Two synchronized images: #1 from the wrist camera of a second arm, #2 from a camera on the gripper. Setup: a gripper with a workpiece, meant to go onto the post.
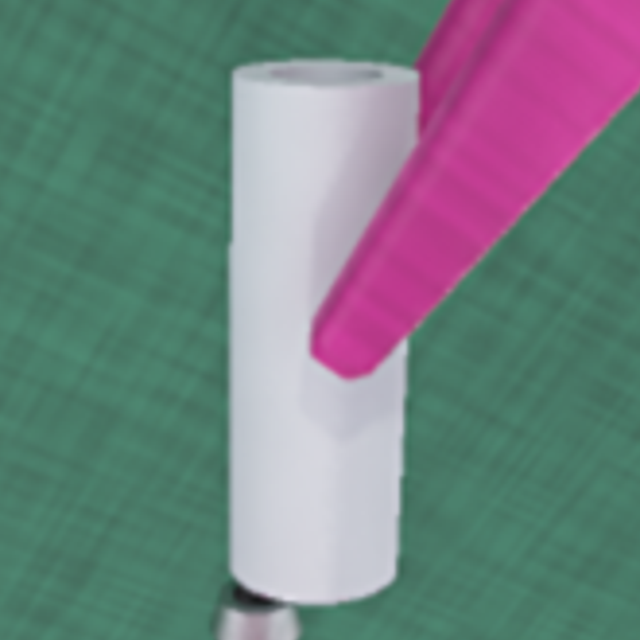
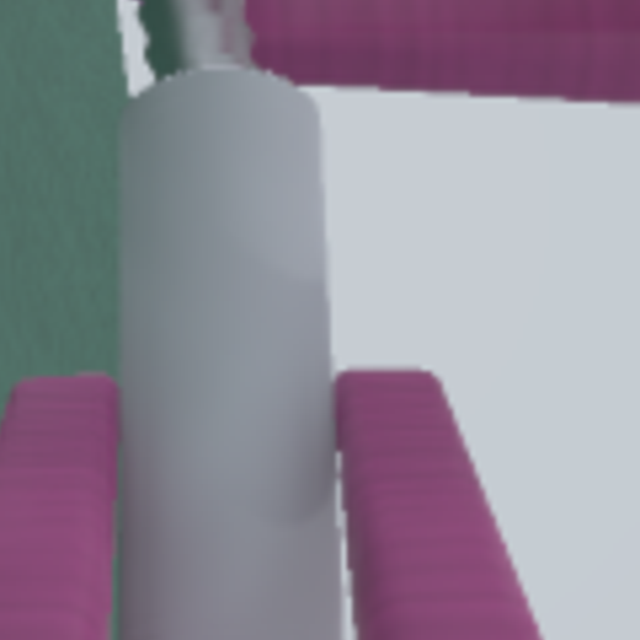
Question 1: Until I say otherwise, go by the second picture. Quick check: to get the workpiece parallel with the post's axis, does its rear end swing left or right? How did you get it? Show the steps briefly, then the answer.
Leading end at [220, 119]
30 mm back along its center line: [229, 558]
If it were straight, that would be at [308, 552]
The difference has a component of 78.0 px left
At about 16.97 px/mm, that's 78.0 / 16.97 = 4.6 mm
Its rear end leans asin(4.6 / 30) = 9° that way, so its leading end points right
Answer: Right
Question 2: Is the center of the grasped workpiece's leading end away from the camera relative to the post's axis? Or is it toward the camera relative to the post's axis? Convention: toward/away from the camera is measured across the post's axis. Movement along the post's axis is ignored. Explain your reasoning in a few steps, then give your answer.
The second picture: leading end at [220, 119], post at [214, 124]
The first picture: leading end at [313, 569], post at [255, 594]
Let g be the gap along the axis, d the offset away from the second picture's camera, and s the offset to the right in the second picture
s ≈ 0.5 mm
In the second picture it looks -0.2 mm out along the axis: 0.86 g + 0.51 d = -0.2
In the first picture it looks 4.5 mm across the axis (right is positive): -1.0 d + 0.08 s = 4.5
Solving: g = 2.4 mm, d = -4.5 mm
Answer: Toward
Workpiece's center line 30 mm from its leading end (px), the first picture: [323, 185]
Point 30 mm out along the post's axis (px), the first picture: [255, 236]
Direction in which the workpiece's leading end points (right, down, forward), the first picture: [-0.01, 0.91, 0.42]
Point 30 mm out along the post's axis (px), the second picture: [298, 541]
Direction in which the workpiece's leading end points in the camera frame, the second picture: [-0.02, -0.87, 0.49]
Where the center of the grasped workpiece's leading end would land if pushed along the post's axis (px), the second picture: [214, 88]
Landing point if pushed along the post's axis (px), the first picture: [312, 594]
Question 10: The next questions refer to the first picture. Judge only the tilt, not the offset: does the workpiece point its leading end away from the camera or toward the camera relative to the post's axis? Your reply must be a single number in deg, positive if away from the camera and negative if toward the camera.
-9
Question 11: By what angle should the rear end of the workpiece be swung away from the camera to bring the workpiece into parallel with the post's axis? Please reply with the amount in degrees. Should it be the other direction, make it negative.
-9
